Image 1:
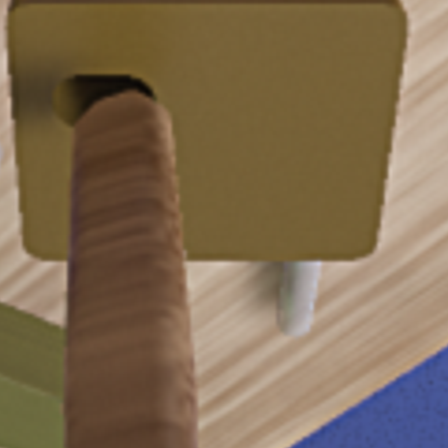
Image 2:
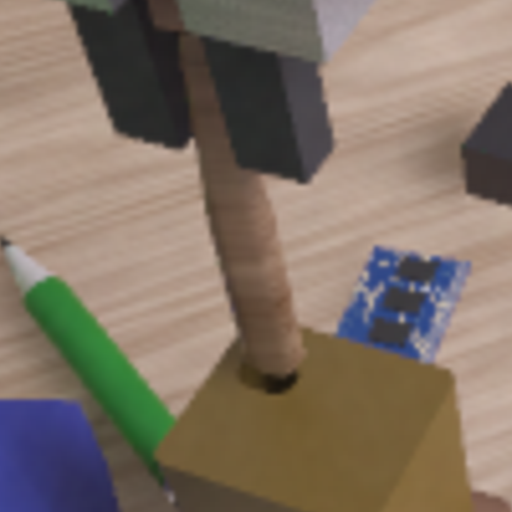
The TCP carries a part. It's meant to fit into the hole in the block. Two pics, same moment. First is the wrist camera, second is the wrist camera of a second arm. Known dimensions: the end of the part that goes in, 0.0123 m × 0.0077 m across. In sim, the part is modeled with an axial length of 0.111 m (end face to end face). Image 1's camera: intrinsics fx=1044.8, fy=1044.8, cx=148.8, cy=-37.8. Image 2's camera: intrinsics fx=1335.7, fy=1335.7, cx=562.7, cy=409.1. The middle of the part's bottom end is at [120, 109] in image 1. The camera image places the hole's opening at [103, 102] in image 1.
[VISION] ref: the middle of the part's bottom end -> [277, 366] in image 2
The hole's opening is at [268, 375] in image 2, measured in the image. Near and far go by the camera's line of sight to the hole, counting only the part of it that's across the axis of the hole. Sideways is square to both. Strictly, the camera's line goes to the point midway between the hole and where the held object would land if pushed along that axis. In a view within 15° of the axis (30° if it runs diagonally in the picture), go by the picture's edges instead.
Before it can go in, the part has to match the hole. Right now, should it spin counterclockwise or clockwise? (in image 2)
clockwise
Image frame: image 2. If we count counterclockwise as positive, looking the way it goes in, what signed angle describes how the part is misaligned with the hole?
19°
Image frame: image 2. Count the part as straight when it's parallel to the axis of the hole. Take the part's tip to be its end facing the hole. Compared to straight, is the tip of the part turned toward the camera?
No
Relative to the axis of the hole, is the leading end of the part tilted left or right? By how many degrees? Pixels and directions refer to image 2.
2 deg left
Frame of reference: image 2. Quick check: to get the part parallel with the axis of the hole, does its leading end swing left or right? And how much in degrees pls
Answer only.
2 deg right
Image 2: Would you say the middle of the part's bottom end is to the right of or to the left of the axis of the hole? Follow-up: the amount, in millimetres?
2 mm right
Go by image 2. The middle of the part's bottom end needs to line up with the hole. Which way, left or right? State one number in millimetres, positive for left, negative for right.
+2
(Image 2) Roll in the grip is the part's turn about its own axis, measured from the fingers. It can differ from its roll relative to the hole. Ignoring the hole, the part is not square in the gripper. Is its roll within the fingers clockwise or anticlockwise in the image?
Anticlockwise
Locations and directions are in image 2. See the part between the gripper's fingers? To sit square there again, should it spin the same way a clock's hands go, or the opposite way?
It should spin the same way as a clock's hands, by 19°.
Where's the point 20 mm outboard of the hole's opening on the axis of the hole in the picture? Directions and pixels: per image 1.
[96, 212]
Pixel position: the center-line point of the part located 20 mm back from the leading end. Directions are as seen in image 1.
[124, 223]
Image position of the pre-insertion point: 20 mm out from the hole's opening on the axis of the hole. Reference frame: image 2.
[248, 311]
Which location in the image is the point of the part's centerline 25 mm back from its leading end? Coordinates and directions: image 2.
[257, 285]
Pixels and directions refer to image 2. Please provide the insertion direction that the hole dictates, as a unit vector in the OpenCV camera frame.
[0.02, 0.61, 0.79]
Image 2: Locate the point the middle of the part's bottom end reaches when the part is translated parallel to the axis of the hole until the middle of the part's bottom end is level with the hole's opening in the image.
[279, 374]
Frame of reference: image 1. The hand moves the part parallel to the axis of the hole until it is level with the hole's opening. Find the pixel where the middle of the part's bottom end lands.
[121, 96]
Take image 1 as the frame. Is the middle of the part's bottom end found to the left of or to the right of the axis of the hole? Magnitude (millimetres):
2 mm right
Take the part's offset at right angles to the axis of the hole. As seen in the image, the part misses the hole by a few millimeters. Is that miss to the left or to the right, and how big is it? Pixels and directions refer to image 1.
To the right, 2 mm
